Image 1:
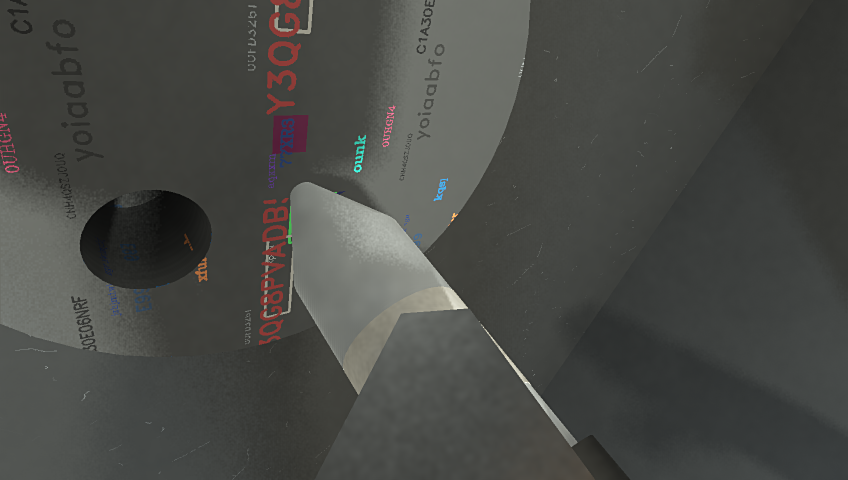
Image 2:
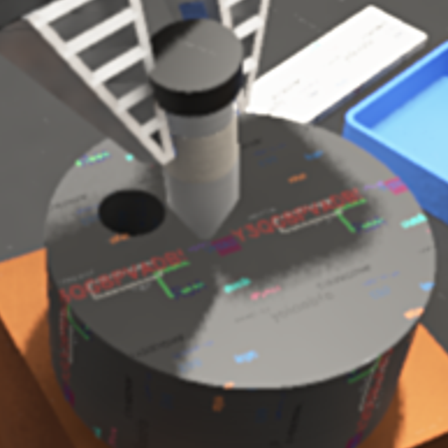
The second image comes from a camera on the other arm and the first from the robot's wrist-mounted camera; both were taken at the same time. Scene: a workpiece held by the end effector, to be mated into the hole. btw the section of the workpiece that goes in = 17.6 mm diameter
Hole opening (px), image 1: [150, 241]
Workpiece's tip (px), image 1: [302, 192]
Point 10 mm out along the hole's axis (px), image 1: [164, 278]
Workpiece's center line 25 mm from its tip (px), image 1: [382, 305]
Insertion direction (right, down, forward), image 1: [-0.55, -0.54, 0.64]
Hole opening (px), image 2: [131, 212]
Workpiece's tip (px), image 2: [205, 232]
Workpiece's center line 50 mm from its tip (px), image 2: [195, 93]
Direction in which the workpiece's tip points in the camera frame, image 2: [0.10, 0.51, 0.86]
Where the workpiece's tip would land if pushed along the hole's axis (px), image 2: [202, 252]
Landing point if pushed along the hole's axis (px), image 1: [286, 172]
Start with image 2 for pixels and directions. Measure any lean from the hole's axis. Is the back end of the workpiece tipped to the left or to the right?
left
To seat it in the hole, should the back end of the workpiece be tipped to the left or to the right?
right
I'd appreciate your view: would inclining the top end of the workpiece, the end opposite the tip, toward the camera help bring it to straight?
No
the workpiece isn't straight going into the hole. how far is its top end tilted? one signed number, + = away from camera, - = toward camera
-9°
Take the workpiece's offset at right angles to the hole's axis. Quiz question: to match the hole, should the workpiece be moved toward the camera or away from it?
Away from it
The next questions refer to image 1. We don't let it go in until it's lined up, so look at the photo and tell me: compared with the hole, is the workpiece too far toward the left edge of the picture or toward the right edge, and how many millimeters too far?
Toward the right edge, 23.9 mm
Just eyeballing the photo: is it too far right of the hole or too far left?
It's too far right.
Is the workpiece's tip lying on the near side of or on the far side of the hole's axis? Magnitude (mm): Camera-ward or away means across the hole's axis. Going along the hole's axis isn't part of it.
Near side, 0.4 mm
